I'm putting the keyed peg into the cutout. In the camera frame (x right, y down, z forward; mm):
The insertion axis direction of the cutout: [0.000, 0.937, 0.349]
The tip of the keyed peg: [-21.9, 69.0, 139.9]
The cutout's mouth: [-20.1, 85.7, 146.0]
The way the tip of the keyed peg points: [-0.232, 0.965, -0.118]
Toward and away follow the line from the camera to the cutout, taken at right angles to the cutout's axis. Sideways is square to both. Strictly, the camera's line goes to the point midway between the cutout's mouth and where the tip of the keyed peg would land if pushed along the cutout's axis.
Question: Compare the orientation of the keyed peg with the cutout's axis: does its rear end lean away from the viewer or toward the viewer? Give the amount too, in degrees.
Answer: 25° away
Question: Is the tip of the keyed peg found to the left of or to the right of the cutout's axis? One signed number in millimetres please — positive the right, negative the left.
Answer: -1.8
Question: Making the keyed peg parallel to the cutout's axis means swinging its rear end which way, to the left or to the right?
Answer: left
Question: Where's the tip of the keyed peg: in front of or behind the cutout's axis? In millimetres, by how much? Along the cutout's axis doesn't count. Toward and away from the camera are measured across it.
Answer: 0.4 mm behind
